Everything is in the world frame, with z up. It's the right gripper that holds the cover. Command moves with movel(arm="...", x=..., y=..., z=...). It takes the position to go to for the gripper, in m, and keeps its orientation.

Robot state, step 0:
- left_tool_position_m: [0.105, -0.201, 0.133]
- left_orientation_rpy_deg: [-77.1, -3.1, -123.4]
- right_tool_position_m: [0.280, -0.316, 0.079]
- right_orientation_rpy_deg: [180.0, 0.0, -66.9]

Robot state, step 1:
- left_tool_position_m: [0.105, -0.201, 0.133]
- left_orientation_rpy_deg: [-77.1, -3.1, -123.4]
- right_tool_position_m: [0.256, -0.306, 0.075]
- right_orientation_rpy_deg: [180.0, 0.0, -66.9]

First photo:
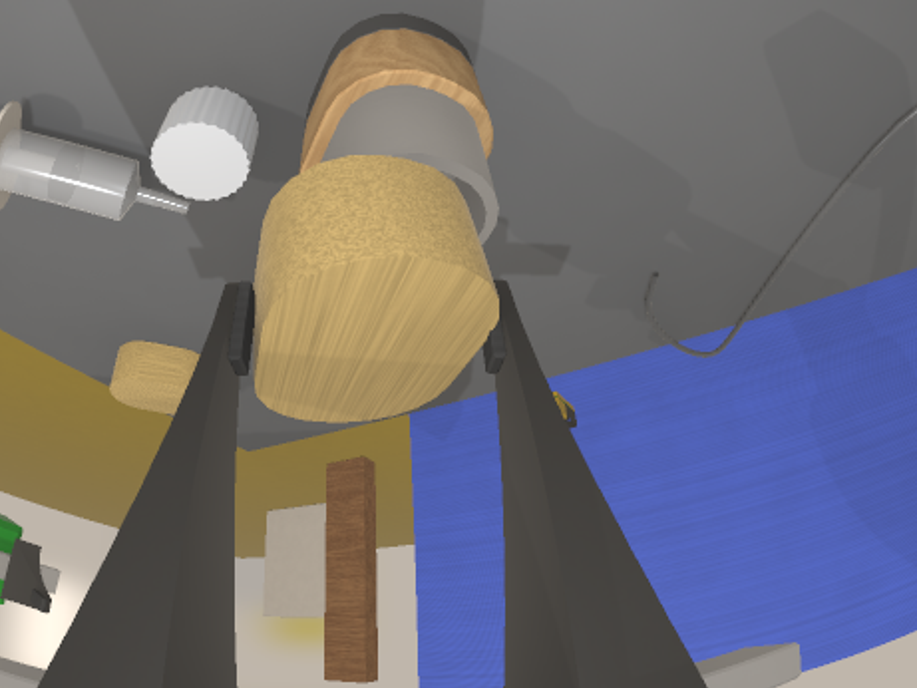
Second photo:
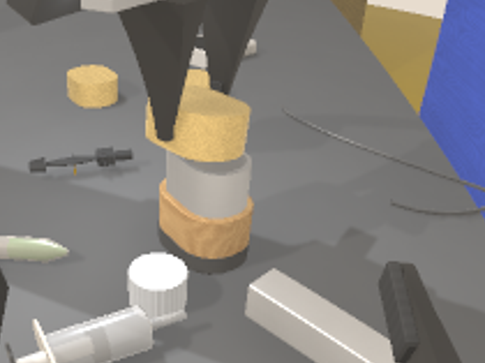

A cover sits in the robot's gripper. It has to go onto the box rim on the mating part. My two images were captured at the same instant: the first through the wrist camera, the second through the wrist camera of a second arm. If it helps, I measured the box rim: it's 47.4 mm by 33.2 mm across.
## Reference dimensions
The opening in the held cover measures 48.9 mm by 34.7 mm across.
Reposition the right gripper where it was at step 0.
movel(arm="right", x=0.280, y=-0.316, z=0.079)

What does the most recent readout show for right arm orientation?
[180.0, 0.0, -66.9]
